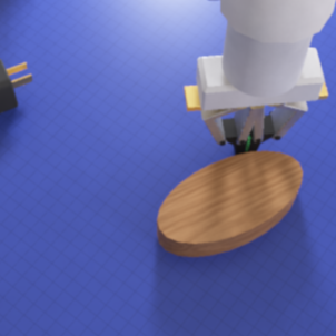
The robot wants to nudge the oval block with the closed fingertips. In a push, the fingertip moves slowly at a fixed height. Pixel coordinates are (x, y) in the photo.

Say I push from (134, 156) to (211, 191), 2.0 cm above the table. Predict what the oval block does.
It slides along with almost no turn.
